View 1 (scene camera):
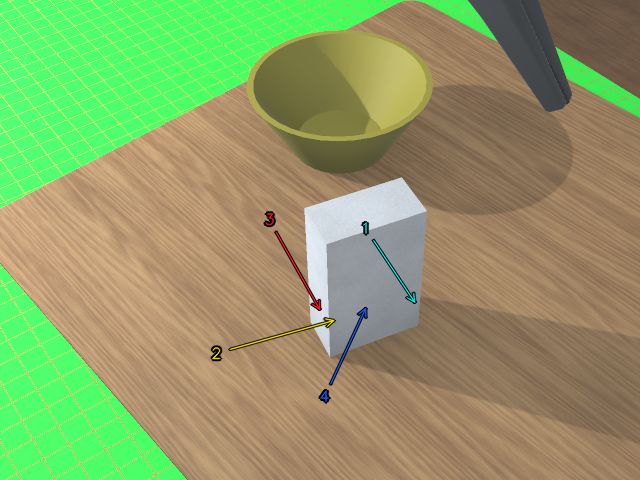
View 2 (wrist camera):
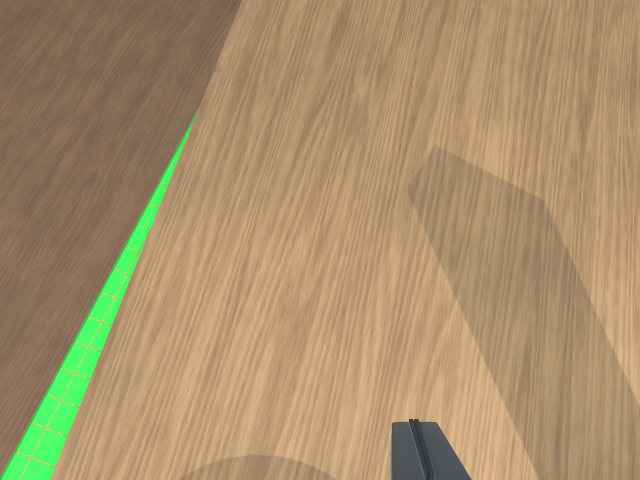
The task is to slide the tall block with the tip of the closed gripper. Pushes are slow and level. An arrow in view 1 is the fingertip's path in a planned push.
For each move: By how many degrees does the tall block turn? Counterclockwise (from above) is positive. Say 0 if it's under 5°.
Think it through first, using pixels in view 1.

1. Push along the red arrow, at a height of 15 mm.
Center of mass: [364, 270]
Path: [276, 232] to [319, 309]
Looking along the push, its line passes 20 mm right of the center of mass.
Pushing on the right turns it counterclockwise.
Answer: 17
